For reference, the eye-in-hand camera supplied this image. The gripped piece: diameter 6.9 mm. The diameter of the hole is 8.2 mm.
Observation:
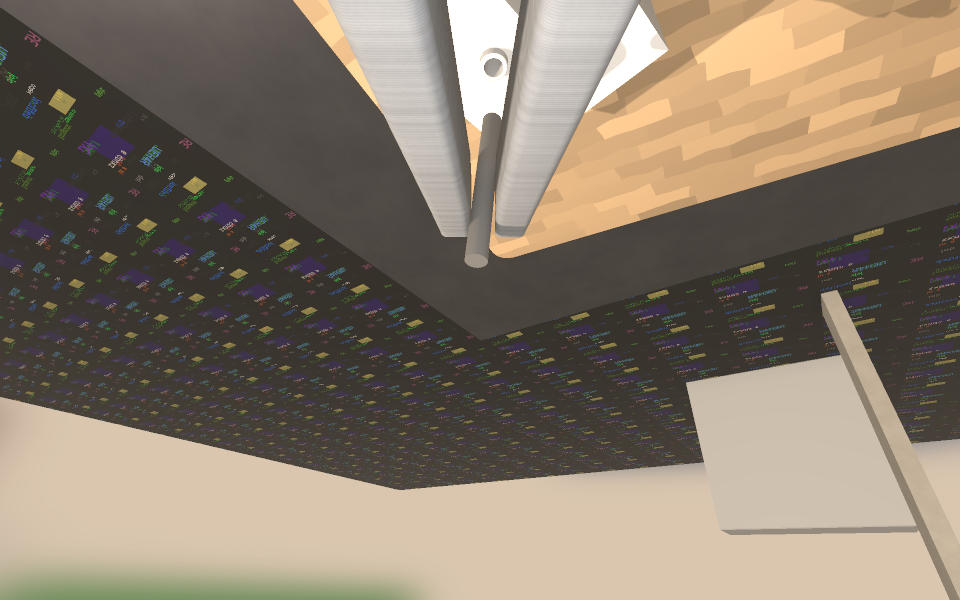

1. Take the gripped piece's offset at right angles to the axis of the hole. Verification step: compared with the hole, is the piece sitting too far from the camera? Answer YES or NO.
NO

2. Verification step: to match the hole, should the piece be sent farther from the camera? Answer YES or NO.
YES
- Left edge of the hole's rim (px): [483, 67]
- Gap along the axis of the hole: 36.9 mm
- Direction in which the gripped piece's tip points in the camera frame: [0.09, -0.86, 0.50]
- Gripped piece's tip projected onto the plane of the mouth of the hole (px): [494, 65]
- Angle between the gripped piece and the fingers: 76°
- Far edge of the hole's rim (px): [493, 77]
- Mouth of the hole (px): [493, 67]
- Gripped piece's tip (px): [492, 120]
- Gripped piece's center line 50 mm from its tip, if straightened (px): [488, 222]
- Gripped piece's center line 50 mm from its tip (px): [480, 225]
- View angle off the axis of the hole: 30°

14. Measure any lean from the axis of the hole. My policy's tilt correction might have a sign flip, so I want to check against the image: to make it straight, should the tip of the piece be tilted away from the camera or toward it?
The tip should be tilted away from the camera.
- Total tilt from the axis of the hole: 4°
